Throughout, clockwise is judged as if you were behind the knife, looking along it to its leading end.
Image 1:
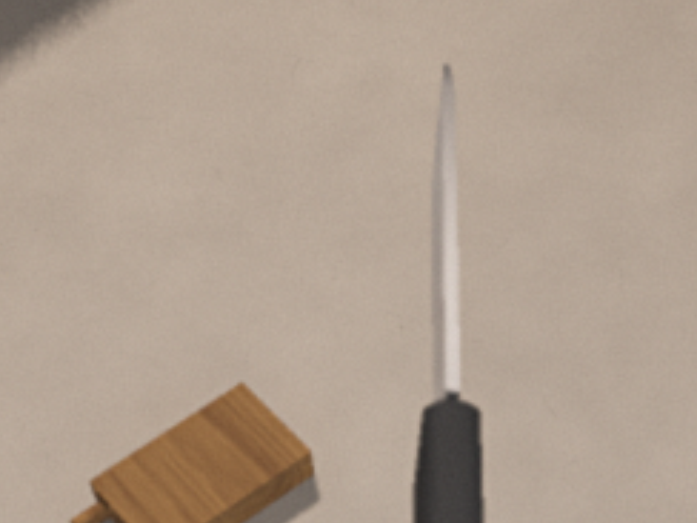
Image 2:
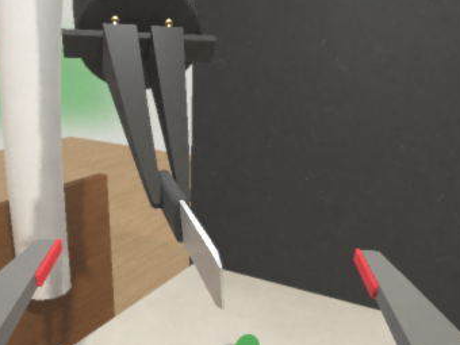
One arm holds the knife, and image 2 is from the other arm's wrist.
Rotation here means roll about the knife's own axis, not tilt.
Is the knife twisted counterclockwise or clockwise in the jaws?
clockwise
